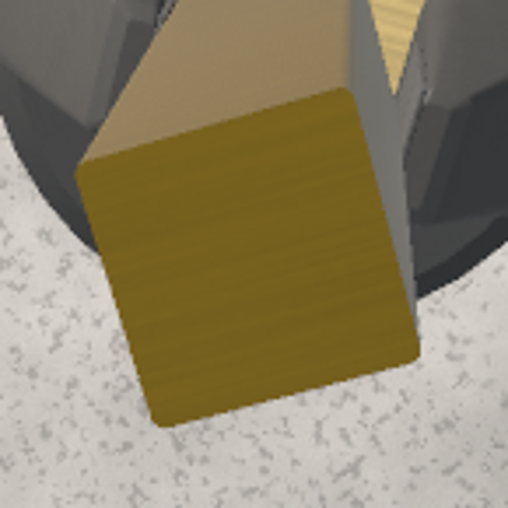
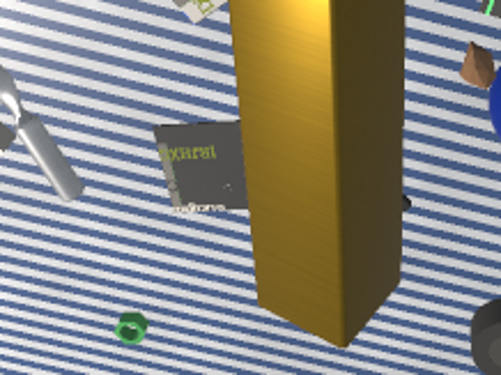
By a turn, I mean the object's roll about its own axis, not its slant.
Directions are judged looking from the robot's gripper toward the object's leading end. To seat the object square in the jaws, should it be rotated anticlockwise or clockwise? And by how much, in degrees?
Anticlockwise, 32°
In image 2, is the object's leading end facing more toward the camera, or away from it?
Away
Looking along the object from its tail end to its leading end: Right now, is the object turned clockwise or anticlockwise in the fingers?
Clockwise
